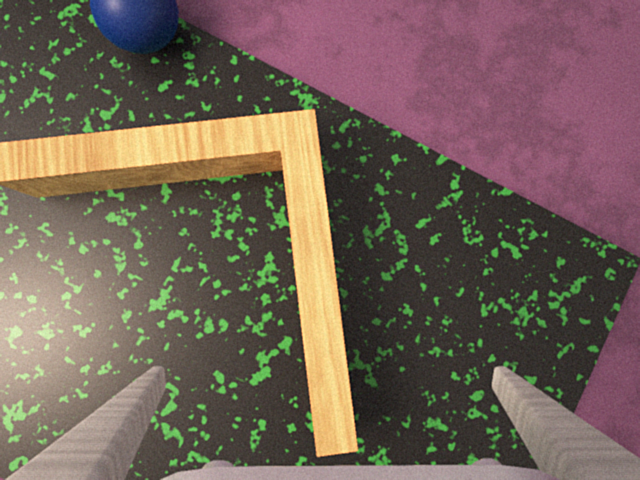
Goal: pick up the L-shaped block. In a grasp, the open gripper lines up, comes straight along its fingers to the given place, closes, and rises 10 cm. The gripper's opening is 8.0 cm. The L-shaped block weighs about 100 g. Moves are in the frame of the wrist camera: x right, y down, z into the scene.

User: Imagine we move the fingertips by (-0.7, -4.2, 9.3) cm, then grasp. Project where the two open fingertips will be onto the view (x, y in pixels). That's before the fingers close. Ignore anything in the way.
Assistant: (221, 218) and (399, 220)

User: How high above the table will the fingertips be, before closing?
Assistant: 3.4 cm

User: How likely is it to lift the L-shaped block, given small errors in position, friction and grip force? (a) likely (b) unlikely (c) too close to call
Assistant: c
